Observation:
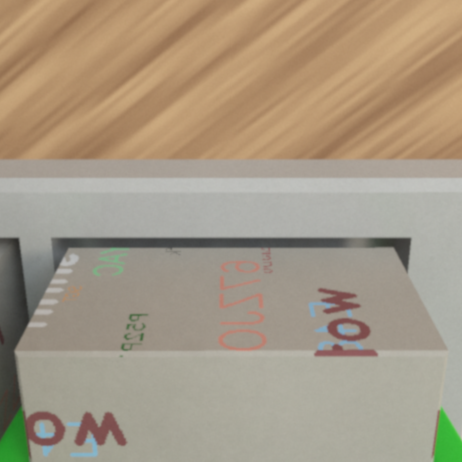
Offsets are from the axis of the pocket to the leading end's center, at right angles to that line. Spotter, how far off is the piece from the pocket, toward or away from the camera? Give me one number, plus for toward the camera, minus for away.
+1.6 mm

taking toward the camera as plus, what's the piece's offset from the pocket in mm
+1.6 mm

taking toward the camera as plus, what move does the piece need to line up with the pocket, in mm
-1.6 mm
